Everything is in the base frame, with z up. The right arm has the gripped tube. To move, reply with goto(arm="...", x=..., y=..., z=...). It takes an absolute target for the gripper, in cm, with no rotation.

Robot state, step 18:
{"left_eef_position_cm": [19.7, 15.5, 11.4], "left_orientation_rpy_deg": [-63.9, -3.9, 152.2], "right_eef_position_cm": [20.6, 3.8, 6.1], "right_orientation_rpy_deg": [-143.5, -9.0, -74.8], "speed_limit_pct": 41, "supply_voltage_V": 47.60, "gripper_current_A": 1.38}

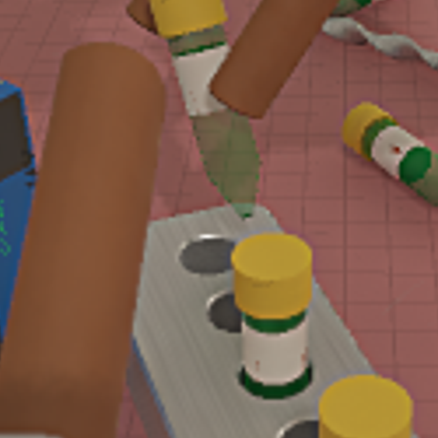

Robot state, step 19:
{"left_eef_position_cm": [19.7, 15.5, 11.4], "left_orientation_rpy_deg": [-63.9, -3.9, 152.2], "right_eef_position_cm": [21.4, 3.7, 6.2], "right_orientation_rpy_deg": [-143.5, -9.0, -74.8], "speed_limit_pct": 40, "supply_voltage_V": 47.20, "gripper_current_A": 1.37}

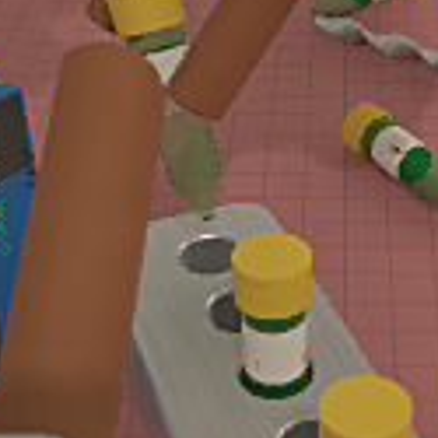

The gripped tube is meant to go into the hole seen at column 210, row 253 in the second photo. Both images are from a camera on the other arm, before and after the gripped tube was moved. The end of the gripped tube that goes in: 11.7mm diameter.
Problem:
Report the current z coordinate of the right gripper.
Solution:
6.2 cm
